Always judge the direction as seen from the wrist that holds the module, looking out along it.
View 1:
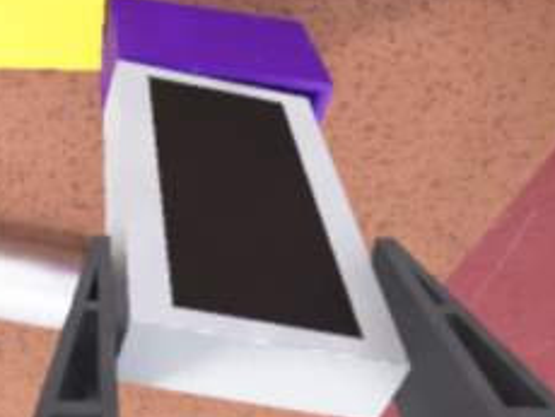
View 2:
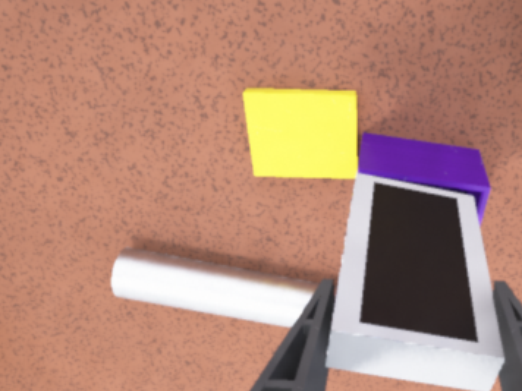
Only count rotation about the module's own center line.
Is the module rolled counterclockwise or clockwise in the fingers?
Clockwise
